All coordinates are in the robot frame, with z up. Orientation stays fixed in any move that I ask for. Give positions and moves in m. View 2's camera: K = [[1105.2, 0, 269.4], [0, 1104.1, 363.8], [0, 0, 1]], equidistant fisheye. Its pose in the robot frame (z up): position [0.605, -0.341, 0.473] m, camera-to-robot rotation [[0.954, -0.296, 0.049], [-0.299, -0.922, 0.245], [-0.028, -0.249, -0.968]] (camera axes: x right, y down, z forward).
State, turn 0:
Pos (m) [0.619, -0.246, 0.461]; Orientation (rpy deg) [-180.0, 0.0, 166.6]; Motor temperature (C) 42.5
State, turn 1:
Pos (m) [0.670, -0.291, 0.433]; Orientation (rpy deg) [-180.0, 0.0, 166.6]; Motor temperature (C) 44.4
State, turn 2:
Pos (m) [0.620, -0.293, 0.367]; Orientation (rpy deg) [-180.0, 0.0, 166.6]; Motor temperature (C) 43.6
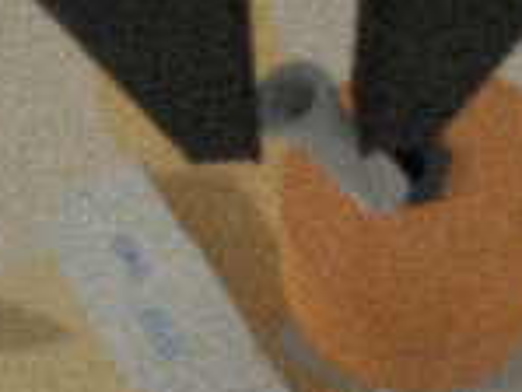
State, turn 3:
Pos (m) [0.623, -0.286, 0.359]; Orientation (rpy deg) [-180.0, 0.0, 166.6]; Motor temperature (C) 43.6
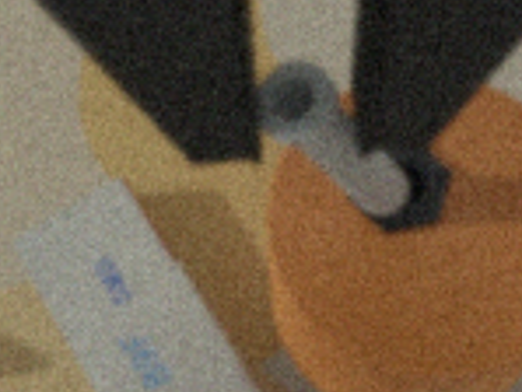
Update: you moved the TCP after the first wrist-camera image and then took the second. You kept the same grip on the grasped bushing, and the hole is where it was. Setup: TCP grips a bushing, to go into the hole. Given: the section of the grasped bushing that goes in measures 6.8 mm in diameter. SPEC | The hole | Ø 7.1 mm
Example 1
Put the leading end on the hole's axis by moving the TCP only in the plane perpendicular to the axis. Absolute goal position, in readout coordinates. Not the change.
[0.626, -0.285, 0.359]

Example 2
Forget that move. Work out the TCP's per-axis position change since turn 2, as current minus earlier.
[0.003, 0.007, -0.008]
